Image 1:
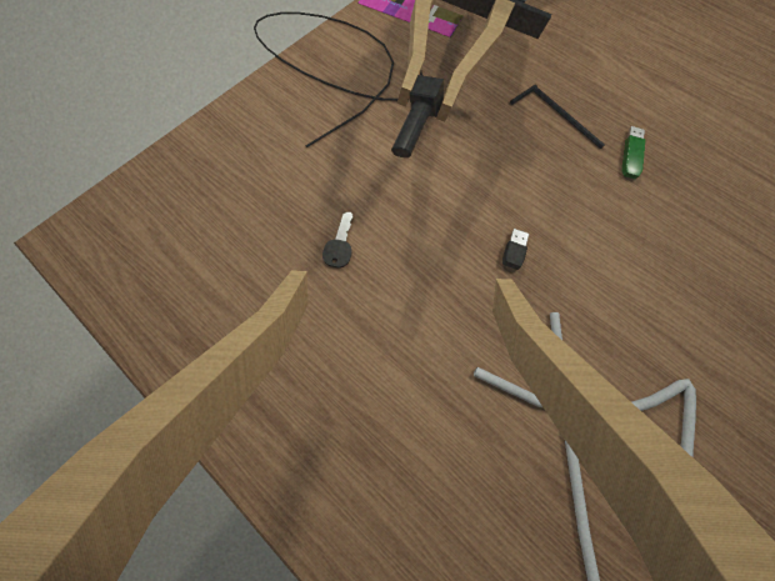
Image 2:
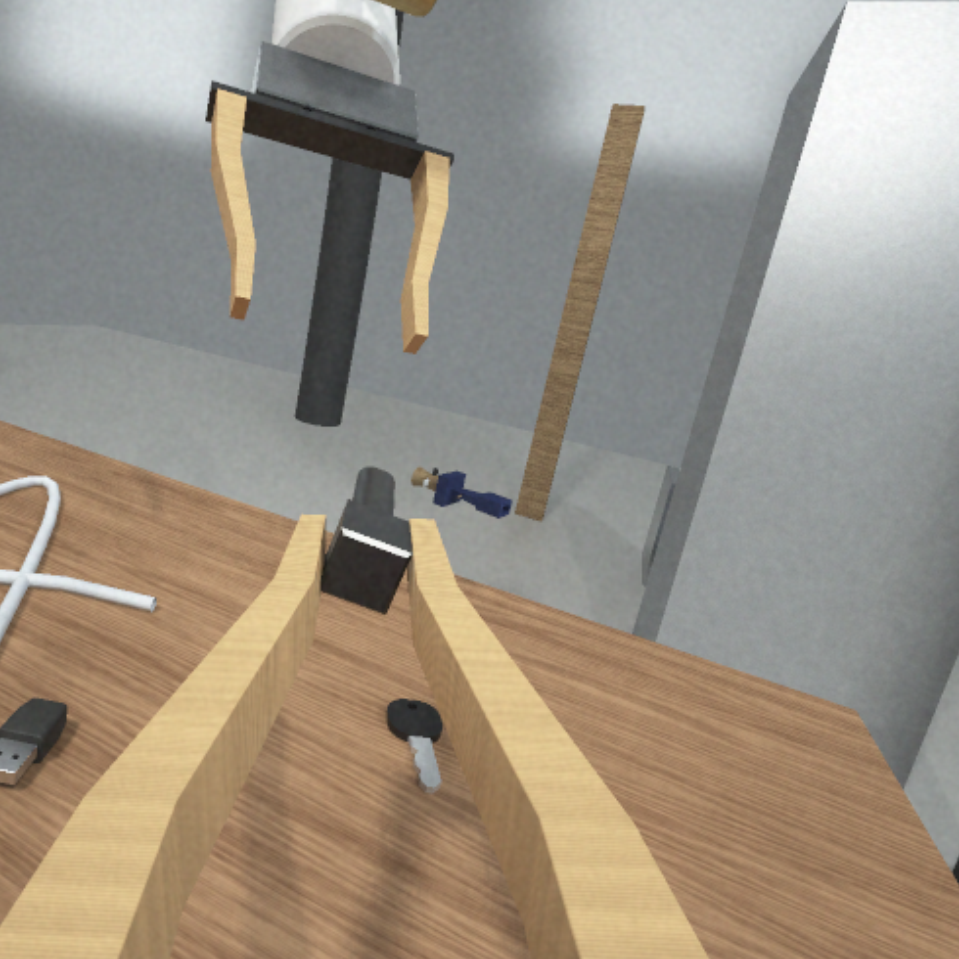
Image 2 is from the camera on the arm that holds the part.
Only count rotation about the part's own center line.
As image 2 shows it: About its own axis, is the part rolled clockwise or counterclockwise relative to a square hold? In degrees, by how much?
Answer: 18° clockwise
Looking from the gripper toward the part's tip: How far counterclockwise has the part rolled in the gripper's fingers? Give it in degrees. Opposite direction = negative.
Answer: -18
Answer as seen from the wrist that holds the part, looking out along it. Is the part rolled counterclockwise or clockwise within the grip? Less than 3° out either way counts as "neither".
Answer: clockwise
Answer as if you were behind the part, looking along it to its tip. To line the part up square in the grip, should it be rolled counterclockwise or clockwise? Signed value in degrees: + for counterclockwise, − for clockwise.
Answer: 18
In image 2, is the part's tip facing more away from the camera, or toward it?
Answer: away
